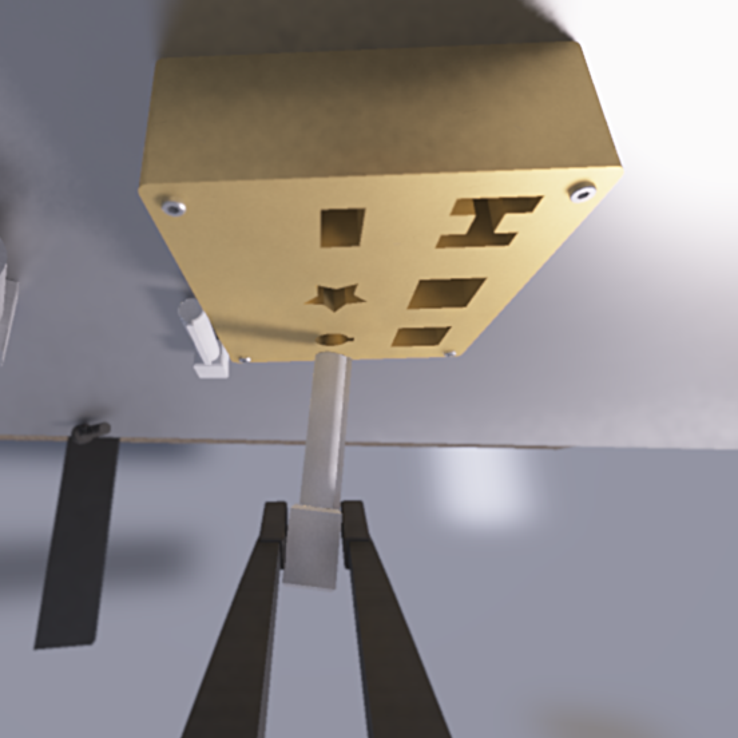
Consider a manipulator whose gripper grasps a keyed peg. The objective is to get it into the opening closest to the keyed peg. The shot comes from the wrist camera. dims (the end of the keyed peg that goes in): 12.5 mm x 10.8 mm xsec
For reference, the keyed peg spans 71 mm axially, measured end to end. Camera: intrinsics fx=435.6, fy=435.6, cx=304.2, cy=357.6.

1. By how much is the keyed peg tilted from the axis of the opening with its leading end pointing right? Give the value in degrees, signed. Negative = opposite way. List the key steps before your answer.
Leading end at (331, 355)
50 mm back along its center line: (316, 510)
If it were straight, that would be at (338, 511)
The difference has a component of 22.1 px left
At about 3.29 px/mm, that's 22.1 / 3.29 = 6.7 mm
Its back end leans asin(6.7 / 50) = 8° that way, so its leading end points right
Answer: 8

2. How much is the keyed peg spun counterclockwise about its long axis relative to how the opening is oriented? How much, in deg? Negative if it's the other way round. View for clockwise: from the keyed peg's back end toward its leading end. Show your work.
Across its leading end, its midline runs from (314, 354) to (347, 357)
Matched to the opening, that would run from (314, 354) to (347, 357)
So it's rolled about 0°
Answer: 0

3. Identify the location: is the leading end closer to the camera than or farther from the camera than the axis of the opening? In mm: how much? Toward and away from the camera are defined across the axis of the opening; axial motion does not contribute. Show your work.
Leading end at (331, 355), opening at (331, 339)
Gap along the axis ≈ 5.2 mm
Pushed straight in, it lands at (330, 341)
Its miss has a component of 1.4 px farther from the camera
Scale that way ≈ 1.09 px/mm
Offset = 1.4 / 1.09 = 1.3 mm
Answer: Farther, 1.3 mm

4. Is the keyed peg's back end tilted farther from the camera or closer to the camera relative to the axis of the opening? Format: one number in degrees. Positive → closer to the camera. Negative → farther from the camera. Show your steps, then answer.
If it were straight, the keyed peg would be seen about 70° from end-on
It's seen about 73° from end-on
Its back end leans 73 - 70 = 3° farther from the camera, so its leading end points closer to the camera
Answer: -3

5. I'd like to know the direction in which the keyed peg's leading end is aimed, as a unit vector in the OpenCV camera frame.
[0.11, -0.95, 0.28]

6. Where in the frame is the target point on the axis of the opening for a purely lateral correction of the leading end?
(332, 354)
